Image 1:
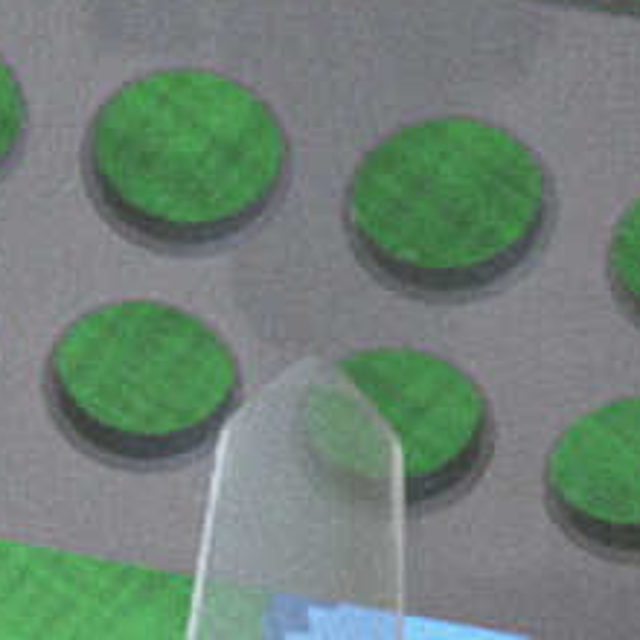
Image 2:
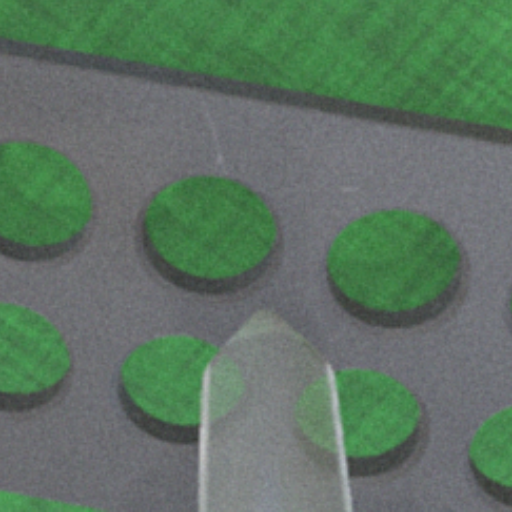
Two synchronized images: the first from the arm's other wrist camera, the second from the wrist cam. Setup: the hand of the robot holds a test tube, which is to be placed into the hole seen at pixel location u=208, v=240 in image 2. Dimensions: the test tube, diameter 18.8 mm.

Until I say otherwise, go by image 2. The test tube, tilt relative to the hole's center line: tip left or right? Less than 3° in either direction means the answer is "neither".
Left
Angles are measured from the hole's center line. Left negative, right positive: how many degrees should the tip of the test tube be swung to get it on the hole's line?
4°
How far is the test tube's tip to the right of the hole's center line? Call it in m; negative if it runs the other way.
0.010
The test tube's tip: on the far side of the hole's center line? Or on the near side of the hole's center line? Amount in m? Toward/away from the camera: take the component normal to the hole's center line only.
0.010 m to the far side
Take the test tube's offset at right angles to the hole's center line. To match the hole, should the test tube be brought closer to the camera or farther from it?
Closer
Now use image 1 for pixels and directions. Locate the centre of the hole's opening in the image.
x=393, y=434
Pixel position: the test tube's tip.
x=317, y=373
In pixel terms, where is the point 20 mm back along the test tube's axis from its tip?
x=308, y=484
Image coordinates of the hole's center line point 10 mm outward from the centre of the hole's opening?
x=398, y=489
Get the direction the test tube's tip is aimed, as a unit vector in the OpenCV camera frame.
[0.15, -0.33, 0.93]
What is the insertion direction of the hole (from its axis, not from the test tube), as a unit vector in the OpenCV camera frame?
[0.09, -0.33, 0.94]
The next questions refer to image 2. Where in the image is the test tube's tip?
x=265, y=322
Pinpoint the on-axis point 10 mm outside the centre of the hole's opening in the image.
x=202, y=274
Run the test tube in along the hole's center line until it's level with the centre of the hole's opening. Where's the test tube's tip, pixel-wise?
x=266, y=304
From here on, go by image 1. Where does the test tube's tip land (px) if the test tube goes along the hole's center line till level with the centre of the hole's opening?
x=315, y=347
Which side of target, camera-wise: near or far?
Near.
